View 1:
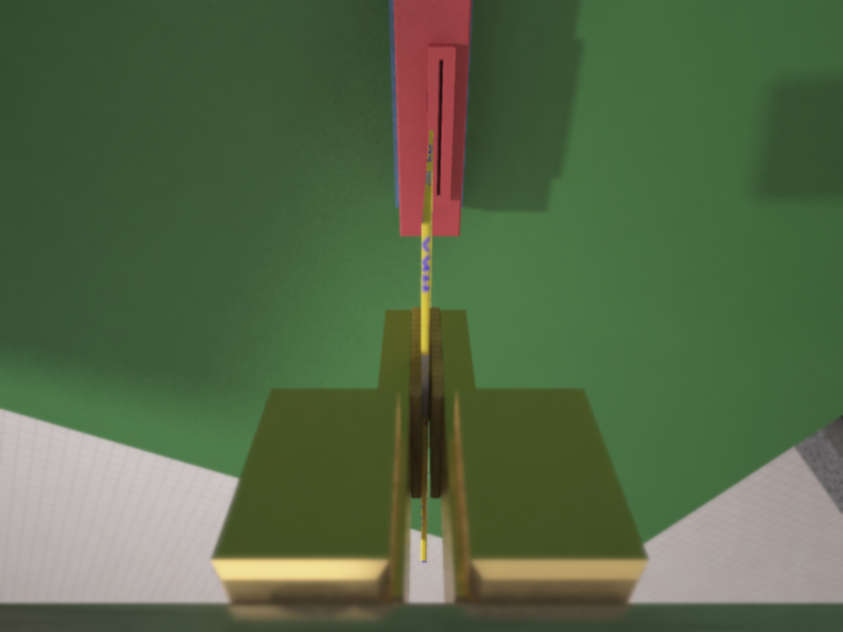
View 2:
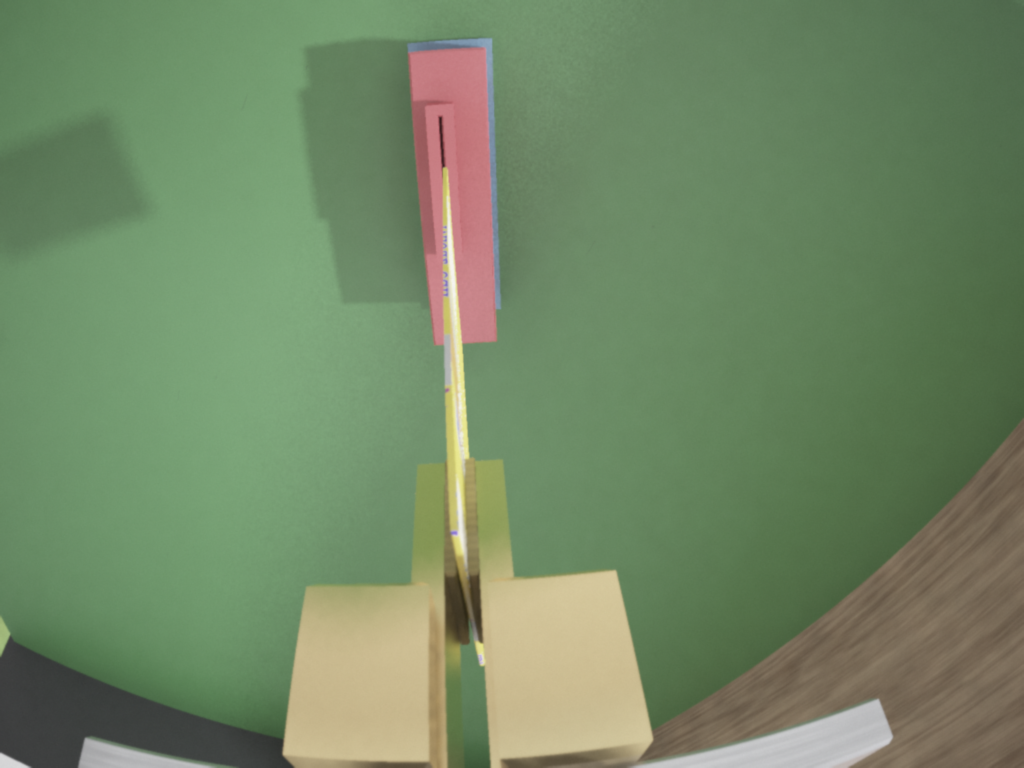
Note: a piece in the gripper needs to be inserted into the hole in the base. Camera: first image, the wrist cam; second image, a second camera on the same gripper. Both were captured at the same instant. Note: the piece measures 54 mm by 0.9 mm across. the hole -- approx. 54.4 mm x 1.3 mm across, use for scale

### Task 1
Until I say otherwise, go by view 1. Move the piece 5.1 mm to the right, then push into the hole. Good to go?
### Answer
Not yet. Swing the piece's back end 11 degrees further from the camera, pivoting on its tip. Then make that move, and guide it straight in.
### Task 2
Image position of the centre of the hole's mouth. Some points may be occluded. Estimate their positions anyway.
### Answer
(440, 133)
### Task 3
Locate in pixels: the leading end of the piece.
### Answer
(430, 231)
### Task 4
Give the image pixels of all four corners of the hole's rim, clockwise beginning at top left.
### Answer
(439, 63), (443, 63), (440, 193), (437, 193)
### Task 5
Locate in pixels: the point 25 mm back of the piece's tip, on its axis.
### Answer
(429, 262)
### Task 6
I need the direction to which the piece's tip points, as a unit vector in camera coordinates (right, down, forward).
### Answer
[0.02, -0.44, 0.90]
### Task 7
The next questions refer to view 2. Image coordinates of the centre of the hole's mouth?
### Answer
(444, 185)
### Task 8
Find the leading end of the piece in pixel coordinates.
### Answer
(453, 267)
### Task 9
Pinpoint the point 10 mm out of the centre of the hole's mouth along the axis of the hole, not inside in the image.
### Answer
(443, 192)
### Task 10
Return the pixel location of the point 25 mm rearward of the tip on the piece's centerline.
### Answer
(455, 334)
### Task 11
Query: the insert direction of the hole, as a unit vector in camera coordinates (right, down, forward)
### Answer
[-0.08, -0.58, 0.81]
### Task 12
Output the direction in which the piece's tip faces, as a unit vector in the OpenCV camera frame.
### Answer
[-0.10, -0.72, 0.69]
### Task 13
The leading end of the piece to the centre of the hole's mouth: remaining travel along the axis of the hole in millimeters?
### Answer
82.9 mm
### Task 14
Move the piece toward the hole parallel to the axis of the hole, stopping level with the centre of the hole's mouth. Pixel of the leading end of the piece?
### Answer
(457, 183)
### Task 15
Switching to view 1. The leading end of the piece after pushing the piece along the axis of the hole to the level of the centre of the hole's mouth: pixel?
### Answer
(427, 134)
